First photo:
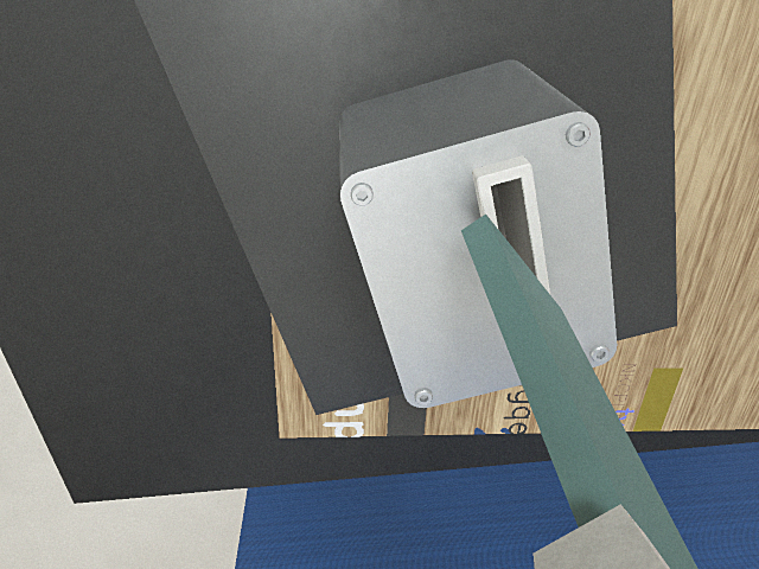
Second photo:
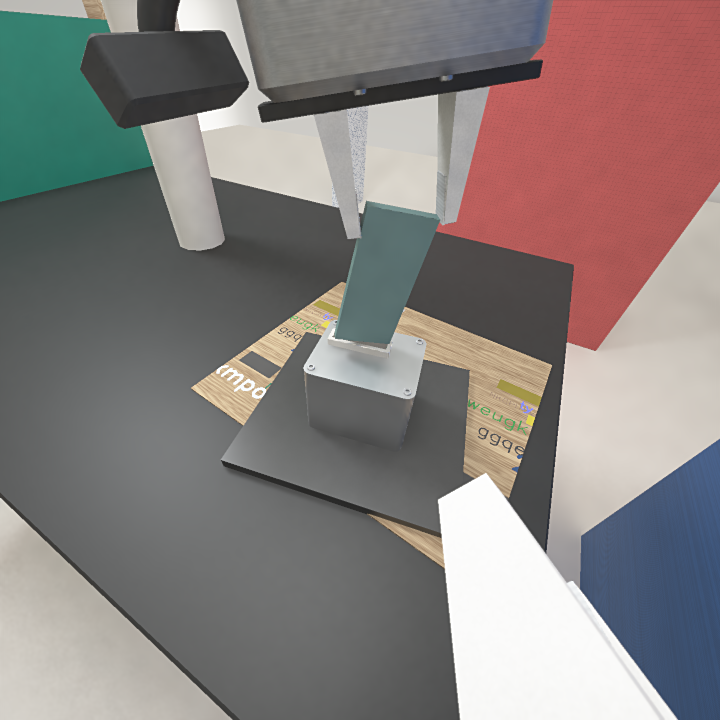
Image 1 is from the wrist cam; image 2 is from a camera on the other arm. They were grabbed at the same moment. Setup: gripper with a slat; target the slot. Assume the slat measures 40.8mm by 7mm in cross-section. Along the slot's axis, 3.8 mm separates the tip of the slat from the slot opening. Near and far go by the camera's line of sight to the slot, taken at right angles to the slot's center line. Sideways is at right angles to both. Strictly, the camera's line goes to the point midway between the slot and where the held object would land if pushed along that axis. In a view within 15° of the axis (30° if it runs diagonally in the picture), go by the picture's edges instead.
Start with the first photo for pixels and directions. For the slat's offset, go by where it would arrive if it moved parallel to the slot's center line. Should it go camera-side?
Yes.

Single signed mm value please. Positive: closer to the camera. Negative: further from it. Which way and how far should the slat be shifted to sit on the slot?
1

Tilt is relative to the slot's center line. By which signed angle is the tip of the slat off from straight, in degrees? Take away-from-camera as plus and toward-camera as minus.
-10°

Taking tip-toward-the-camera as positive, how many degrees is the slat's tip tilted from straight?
10 degrees

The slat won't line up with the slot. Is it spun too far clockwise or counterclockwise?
It's spun 23° too far counterclockwise.

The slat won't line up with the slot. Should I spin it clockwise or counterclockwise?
Spin it 23° clockwise.

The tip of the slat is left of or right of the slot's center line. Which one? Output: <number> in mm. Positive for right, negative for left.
-3

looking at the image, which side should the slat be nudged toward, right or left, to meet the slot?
right
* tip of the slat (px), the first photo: (514, 272)
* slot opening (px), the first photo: (518, 255)
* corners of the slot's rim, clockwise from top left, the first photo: (490, 186), (521, 178), (542, 316), (516, 323)
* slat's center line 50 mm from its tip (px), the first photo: (592, 437)
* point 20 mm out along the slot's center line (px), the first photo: (541, 297)
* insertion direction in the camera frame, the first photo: [-0.06, -0.51, 0.86]
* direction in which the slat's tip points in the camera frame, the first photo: [-0.13, -0.64, 0.76]
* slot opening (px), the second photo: (360, 339)
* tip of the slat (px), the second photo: (362, 338)
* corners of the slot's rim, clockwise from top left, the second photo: (335, 330), (388, 343), (385, 349), (332, 336)
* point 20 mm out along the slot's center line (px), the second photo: (361, 318)
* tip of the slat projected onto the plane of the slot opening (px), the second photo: (361, 342)
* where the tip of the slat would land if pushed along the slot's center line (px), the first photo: (510, 264)

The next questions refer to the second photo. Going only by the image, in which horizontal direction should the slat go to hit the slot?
Leftward
